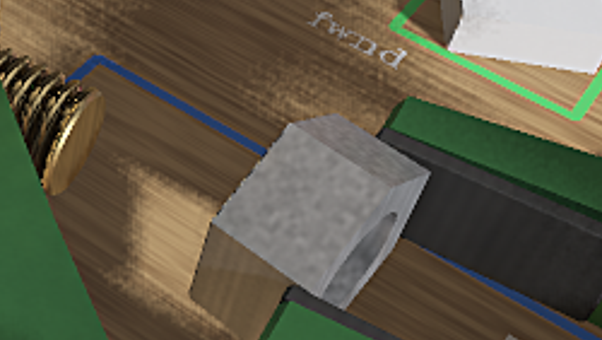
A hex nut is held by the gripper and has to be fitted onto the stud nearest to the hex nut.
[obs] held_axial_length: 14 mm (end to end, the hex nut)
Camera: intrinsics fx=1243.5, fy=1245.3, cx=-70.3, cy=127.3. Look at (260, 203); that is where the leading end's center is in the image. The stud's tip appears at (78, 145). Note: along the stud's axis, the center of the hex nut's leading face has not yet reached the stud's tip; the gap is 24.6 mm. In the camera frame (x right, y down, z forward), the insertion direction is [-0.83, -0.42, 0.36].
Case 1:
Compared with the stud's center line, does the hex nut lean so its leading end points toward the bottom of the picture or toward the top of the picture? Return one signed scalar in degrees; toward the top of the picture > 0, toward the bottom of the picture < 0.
9
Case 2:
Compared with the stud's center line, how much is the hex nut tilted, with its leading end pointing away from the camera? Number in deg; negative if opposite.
8
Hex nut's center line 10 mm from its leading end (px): (329, 250)
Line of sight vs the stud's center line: 75 degrees
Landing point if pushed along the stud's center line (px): (87, 119)
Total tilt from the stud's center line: 12 degrees
